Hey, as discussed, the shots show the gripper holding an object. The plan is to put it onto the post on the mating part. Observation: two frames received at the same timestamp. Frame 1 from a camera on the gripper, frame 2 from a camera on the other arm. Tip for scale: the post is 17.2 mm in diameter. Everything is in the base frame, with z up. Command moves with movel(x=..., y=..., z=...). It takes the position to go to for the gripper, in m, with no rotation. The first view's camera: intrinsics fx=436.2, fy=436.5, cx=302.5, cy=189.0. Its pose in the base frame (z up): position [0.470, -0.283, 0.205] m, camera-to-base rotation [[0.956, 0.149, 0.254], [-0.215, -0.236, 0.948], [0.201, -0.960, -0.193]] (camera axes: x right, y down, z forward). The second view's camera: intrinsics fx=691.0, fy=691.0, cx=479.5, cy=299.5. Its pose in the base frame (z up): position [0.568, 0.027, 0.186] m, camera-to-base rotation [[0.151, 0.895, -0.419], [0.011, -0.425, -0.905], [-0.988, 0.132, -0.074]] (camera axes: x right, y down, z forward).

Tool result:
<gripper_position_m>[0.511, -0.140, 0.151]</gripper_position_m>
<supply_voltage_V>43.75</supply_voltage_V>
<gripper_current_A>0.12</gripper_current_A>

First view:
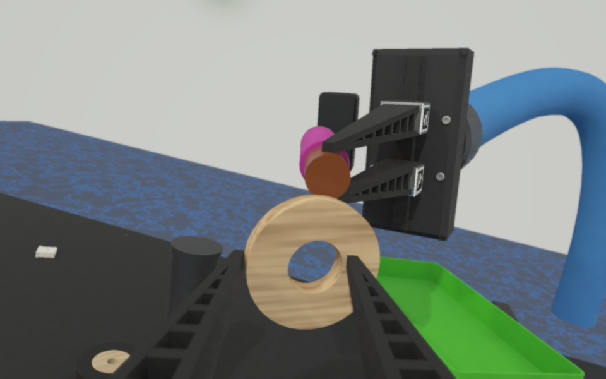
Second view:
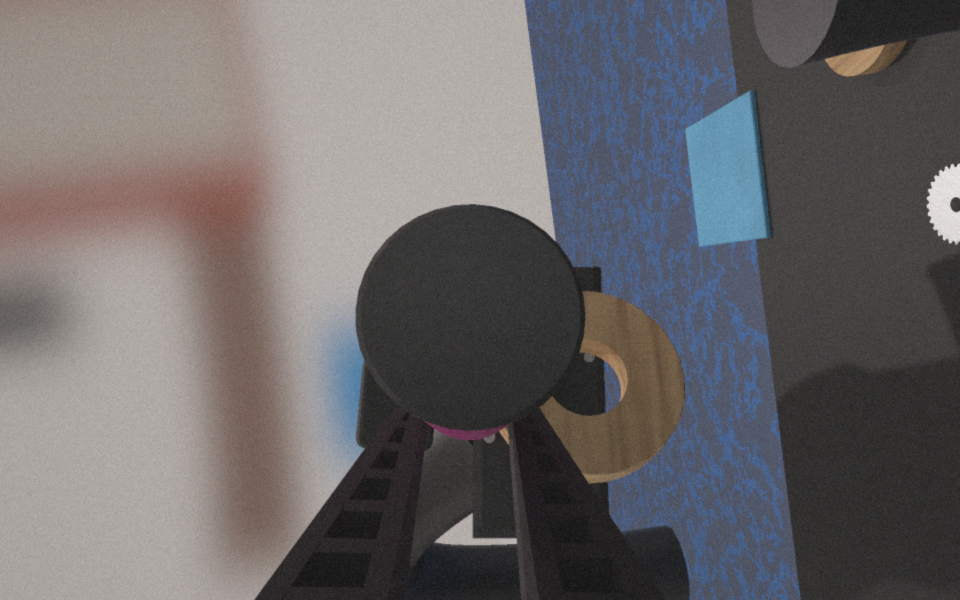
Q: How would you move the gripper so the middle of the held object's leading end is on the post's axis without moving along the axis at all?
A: movel(x=0.512, y=-0.141, z=0.181)
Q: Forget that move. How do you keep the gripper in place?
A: movel(x=0.511, y=-0.140, z=0.151)
